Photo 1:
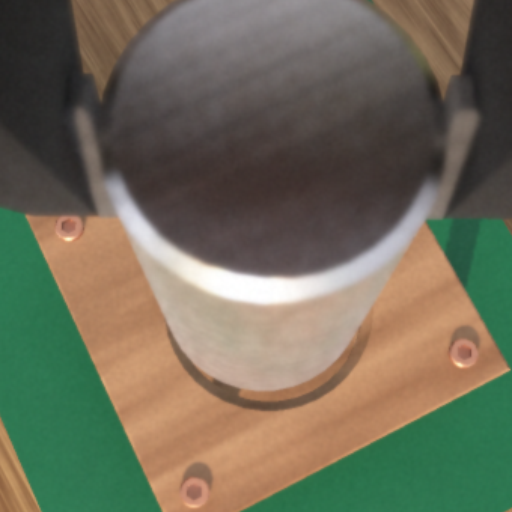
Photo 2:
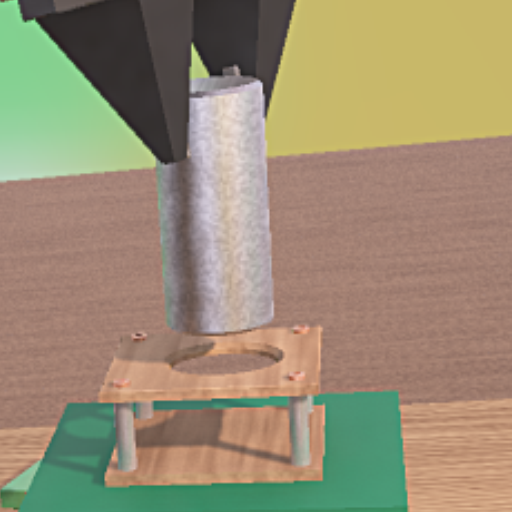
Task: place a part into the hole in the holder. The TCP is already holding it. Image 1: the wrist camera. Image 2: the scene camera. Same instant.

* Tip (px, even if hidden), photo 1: (263,292)
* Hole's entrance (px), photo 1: (268,305)
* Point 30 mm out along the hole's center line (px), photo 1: (273,257)
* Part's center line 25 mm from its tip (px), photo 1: (265,248)
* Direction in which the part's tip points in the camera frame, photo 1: [-0.01, 0.26, 0.97]
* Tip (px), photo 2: (219,323)
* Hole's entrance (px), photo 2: (223,357)
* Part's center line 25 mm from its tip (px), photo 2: (214,232)
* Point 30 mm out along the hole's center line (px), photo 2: (217,250)
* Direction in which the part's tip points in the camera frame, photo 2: [0.11, 0.95, 0.30]
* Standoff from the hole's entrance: 0.010 m
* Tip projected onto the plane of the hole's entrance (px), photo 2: (221,358)
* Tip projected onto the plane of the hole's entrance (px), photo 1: (262,306)
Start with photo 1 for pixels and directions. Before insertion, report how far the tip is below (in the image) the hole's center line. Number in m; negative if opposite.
0.000
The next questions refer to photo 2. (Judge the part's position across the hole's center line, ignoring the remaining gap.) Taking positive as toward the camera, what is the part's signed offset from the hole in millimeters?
+1 mm
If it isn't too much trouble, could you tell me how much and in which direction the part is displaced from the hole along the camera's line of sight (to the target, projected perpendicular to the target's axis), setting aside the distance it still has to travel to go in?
1 mm toward the camera
